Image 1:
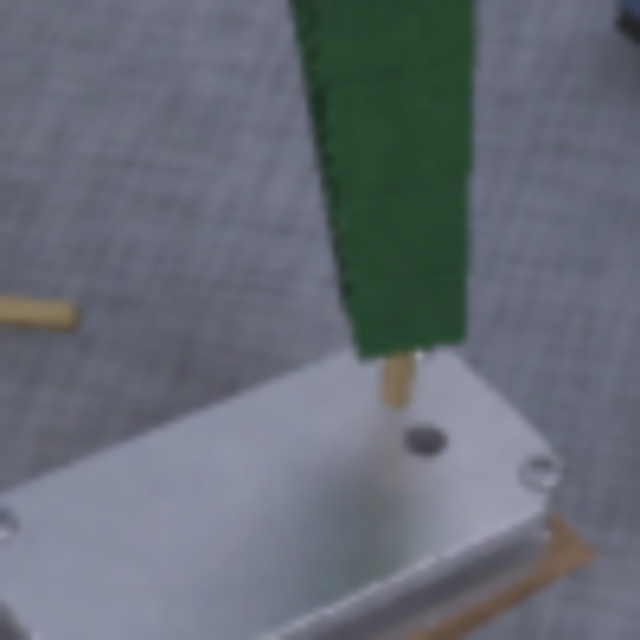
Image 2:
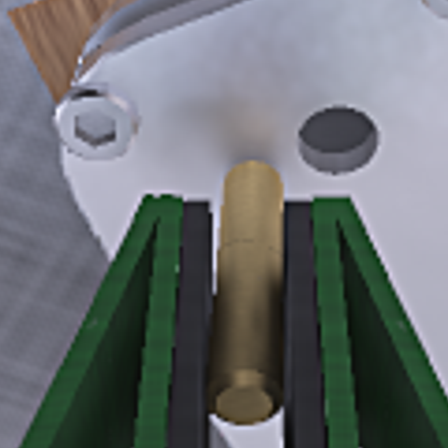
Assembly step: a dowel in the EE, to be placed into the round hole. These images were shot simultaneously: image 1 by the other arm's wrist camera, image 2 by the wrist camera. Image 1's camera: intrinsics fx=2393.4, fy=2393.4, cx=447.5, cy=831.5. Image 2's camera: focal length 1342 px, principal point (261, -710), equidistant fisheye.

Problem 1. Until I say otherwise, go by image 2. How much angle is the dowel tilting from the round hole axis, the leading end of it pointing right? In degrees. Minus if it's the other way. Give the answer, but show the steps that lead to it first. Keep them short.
Leading end at (253, 181)
30 mm back along its center line: (243, 404)
If it were straight, that would be at (254, 405)
The difference has a component of 10.4 px left
At about 16.97 px/mm, that's 10.4 / 16.97 = 0.6 mm
Its tail end leans asin(0.6 / 30) = 1° that way, so its leading end points right
So: 1
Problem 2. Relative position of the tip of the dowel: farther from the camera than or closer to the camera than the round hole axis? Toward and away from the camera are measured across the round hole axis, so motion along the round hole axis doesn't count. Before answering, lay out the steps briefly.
Image 2: leading end at (253, 181), round hole at (338, 141)
Image 1: leading end at (395, 402), round hole at (425, 440)
Let g be the gap along the axis, d the offset away from image 2's camera, and s the offset to the right in image 2
s ≈ -6.9 mm
In image 2 it looks 2.5 mm out along the axis: 0.47 g + 0.88 d + 0.06 s = 2.5
In image 1 it looks 5.0 mm out along the axis: 0.74 g - 0.23 d - 0.63 s = 5.0
Solving: g = 1.6 mm, d = 2.4 mm
So: Farther
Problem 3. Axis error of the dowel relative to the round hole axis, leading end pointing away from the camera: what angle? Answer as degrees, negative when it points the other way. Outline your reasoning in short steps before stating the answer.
If it were straight, the dowel would be seen about 29° from end-on
It's seen about 29° from end-on
Its tail end leans 29 - 29 = 0°
So: 0
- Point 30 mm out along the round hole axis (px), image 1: (442, 271)
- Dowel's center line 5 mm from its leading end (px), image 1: (398, 374)
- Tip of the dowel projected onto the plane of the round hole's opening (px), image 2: (253, 172)
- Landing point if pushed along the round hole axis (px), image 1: (395, 410)
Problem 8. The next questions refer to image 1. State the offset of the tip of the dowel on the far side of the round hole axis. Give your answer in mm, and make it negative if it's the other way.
5.7
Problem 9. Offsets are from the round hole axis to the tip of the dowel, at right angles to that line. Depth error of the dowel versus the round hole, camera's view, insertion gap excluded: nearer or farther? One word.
farther
